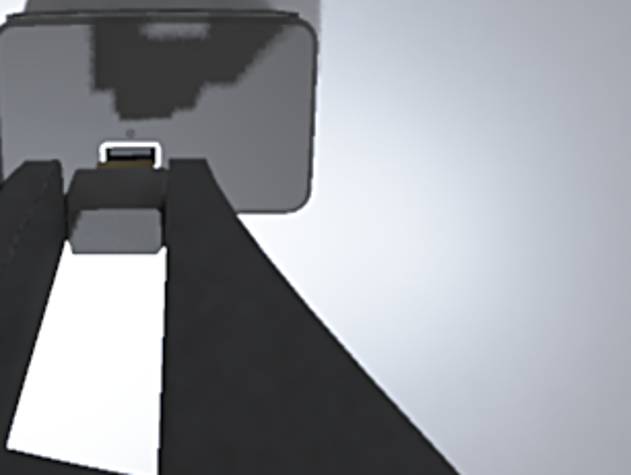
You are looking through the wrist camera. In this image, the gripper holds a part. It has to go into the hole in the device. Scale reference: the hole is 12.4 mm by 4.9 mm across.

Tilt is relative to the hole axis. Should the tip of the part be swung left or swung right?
It should be swung left.
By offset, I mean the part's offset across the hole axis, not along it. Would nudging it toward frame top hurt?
Yes
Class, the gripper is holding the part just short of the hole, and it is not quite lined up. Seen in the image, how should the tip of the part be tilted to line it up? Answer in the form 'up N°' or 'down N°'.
down 5.5°
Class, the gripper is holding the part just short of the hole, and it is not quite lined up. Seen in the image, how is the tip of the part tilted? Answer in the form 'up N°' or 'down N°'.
up 5.5°
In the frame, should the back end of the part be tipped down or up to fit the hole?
up
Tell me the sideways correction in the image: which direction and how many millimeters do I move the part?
Right, 0.9 mm
